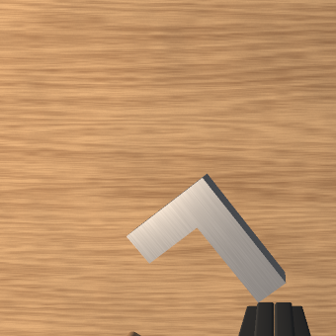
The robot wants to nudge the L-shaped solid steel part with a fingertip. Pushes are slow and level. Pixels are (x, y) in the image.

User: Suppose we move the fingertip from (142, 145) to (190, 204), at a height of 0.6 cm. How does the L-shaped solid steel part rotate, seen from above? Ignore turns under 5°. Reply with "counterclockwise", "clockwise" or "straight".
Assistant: straight
